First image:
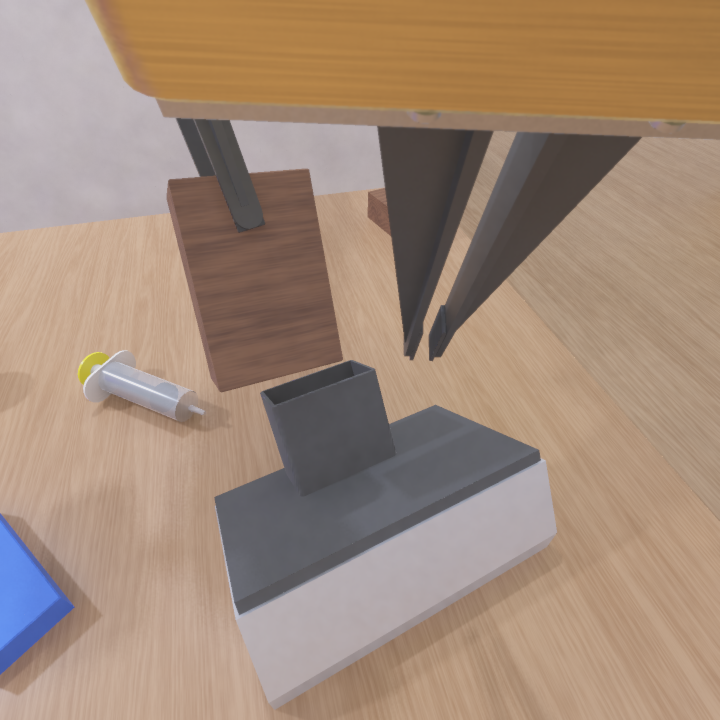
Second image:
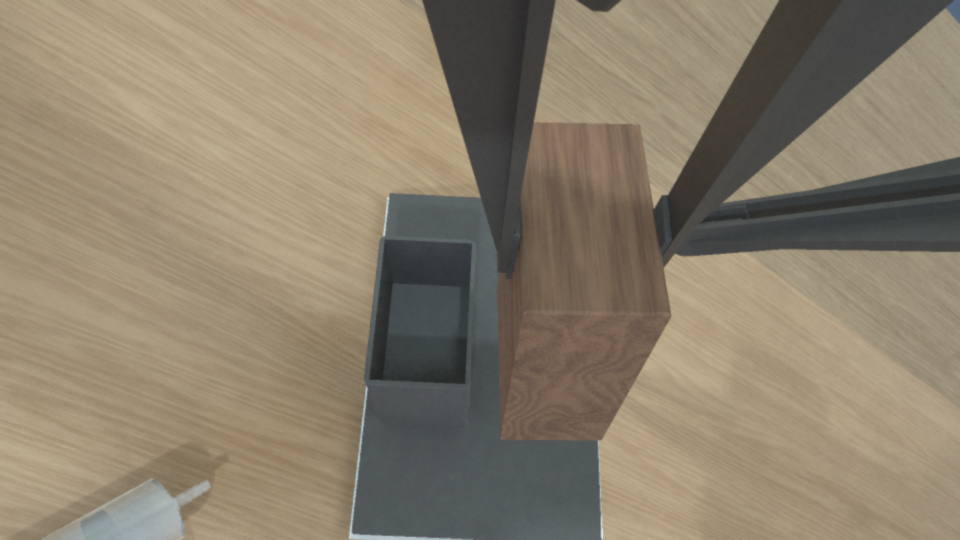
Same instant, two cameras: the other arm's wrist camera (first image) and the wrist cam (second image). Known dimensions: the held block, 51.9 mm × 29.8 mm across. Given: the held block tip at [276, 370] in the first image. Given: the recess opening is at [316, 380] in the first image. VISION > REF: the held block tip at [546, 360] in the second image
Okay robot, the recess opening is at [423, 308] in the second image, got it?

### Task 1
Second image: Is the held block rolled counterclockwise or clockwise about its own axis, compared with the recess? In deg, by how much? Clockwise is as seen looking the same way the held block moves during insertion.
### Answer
counterclockwise, 2.1°
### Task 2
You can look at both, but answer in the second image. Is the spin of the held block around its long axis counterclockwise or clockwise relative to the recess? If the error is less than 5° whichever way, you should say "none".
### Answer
none
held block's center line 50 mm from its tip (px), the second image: [568, 276]
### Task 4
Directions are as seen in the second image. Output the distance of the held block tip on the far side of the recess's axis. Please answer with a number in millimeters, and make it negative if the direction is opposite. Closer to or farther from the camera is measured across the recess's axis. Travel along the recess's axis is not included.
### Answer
-23.4
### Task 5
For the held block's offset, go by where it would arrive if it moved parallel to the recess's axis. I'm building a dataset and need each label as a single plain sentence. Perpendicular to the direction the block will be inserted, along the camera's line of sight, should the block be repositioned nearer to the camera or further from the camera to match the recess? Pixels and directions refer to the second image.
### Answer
It should be repositioned further from the camera.
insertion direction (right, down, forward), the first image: [0.24, 0.94, 0.25]
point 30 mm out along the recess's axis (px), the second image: [419, 270]
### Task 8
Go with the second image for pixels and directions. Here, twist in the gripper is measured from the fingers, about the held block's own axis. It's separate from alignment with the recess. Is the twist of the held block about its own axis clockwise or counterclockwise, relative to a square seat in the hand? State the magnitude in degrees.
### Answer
counterclockwise, 1.0°
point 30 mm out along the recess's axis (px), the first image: [301, 328]
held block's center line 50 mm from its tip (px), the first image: [251, 253]
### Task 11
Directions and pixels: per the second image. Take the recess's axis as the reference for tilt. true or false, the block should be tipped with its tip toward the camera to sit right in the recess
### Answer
false
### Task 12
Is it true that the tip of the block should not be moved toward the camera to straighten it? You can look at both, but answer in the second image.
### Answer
Yes
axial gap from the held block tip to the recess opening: 22.1 mm
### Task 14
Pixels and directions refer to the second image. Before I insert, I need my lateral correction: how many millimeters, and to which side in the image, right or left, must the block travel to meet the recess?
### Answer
42.4 mm, left
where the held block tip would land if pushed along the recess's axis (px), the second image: [538, 381]
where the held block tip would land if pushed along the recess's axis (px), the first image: [290, 416]
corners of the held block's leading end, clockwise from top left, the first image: [212, 379], [319, 353], [341, 361], [221, 392]
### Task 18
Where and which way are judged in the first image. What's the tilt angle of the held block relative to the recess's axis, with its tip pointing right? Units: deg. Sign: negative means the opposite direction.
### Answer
-5.0
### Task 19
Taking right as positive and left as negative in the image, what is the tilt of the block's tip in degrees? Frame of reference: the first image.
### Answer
-5.0°
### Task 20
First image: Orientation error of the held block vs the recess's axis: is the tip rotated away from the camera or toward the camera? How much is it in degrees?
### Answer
toward, 1.2°
